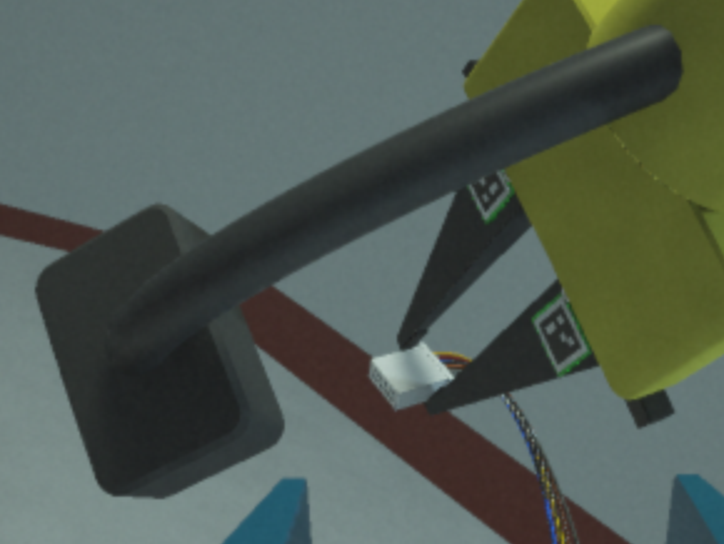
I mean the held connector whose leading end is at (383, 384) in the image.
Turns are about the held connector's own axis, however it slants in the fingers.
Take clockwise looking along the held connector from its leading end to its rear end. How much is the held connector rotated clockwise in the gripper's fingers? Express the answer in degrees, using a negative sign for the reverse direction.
-29
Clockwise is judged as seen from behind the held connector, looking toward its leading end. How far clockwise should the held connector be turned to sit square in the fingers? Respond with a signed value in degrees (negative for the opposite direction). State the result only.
-29
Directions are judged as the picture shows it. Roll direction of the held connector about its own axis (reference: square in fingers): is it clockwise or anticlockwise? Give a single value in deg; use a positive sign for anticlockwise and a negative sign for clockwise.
29
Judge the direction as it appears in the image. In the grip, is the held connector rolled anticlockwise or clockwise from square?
Anticlockwise
